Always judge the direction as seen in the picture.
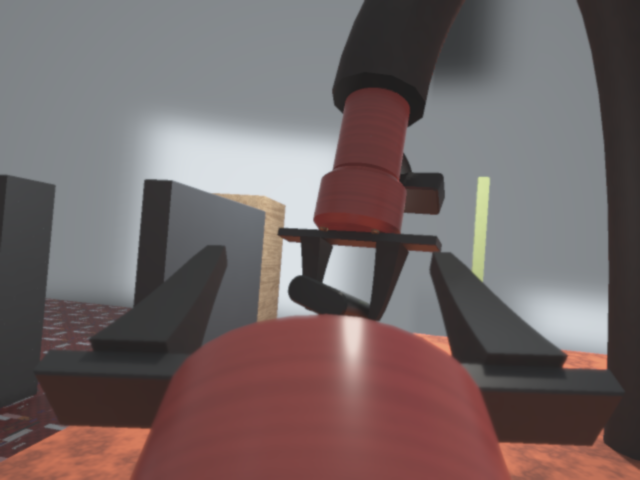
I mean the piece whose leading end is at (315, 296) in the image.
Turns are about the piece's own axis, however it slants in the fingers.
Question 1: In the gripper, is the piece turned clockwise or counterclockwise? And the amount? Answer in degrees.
Clockwise, 16°
